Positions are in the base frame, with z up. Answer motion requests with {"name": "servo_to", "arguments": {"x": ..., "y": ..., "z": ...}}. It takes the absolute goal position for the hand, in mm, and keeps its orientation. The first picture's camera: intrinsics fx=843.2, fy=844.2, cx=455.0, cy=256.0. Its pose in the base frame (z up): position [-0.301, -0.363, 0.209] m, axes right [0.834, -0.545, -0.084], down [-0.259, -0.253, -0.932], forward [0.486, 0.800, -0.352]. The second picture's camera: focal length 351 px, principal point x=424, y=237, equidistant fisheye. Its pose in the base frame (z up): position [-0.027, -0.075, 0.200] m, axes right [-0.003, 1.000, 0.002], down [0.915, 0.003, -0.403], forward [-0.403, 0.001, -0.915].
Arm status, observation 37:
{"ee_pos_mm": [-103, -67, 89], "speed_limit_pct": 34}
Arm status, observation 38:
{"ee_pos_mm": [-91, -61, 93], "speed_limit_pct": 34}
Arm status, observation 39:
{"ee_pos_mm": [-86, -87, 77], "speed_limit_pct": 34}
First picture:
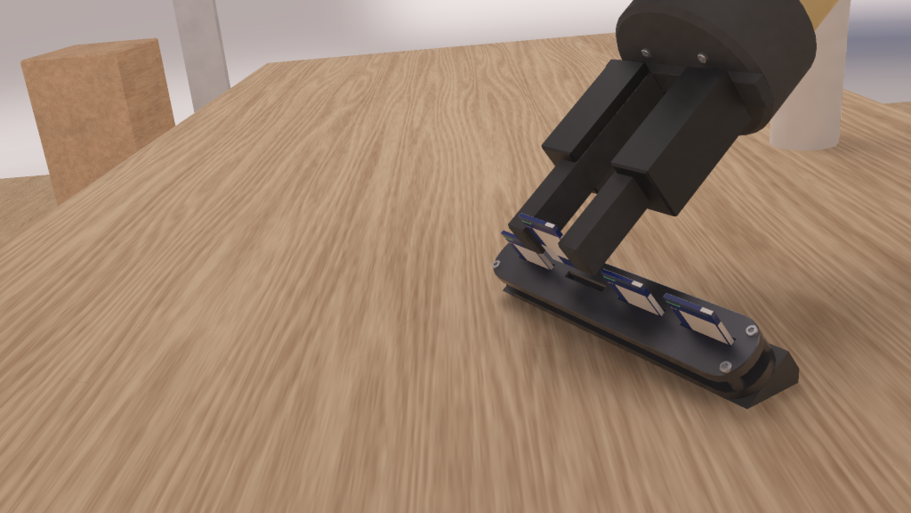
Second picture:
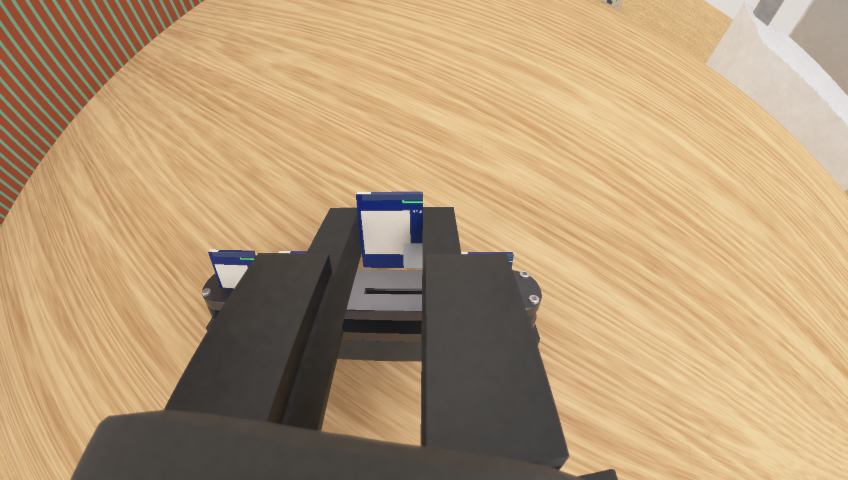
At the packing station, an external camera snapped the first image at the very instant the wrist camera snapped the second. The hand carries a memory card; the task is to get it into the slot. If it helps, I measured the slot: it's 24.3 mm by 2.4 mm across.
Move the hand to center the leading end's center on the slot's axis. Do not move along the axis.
{"name": "servo_to", "arguments": {"x": -86, "y": -87, "z": 77}}
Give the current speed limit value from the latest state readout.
34%
